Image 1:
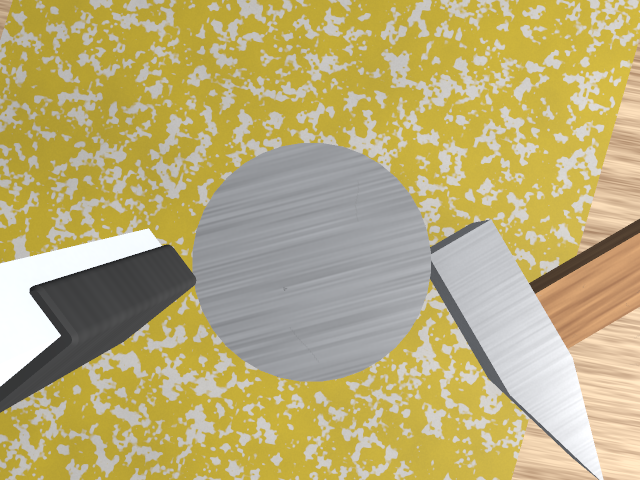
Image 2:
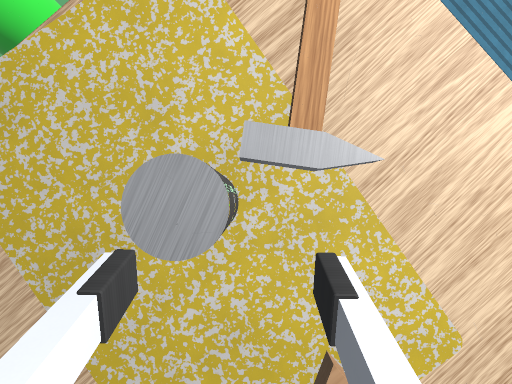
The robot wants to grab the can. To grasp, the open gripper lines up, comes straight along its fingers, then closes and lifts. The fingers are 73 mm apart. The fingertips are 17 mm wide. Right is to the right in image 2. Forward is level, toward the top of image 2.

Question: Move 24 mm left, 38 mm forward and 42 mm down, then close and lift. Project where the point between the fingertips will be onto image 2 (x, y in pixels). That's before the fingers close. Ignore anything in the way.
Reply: [185, 184]

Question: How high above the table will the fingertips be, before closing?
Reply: 121 mm

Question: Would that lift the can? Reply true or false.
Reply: true
